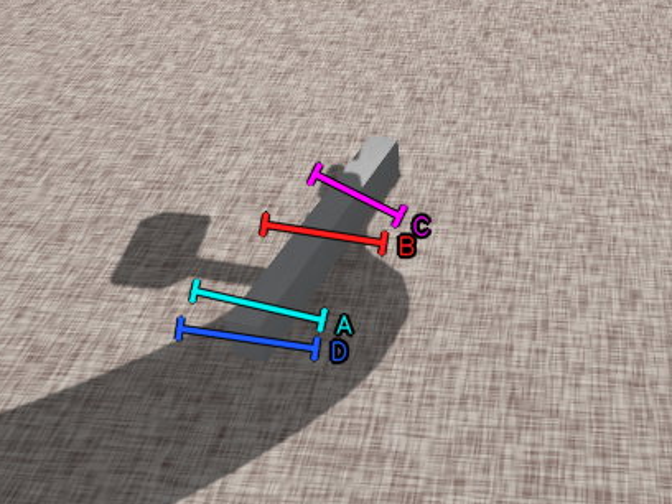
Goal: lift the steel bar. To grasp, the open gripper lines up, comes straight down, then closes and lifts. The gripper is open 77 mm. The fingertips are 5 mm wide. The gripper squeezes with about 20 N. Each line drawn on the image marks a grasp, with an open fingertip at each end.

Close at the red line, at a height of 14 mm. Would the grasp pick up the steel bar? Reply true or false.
true
